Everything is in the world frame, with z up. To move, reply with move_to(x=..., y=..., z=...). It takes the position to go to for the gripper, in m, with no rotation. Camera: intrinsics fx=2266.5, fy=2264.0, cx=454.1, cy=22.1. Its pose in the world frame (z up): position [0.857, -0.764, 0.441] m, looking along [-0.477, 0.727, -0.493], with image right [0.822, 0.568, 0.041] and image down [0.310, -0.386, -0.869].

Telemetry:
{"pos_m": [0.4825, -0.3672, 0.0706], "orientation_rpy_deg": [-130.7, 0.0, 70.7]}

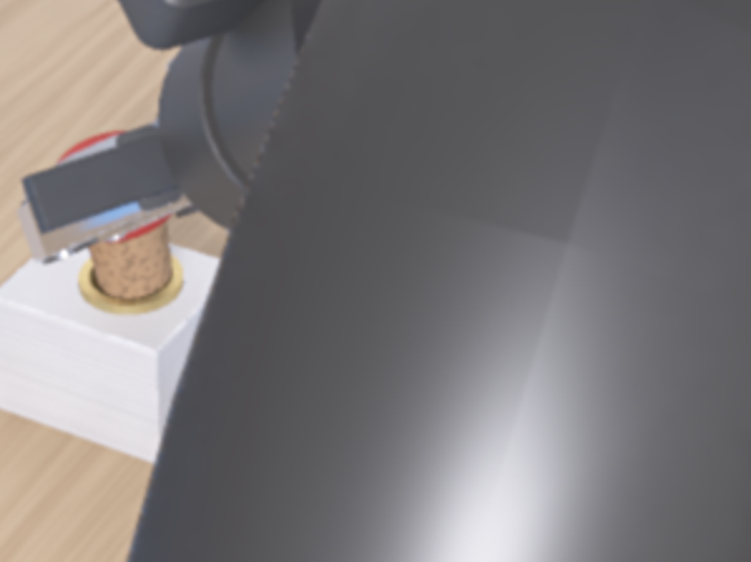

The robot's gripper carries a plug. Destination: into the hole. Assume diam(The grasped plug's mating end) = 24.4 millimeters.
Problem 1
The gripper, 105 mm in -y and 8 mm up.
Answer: move_to(x=0.4825, y=-0.4722, z=0.0786)
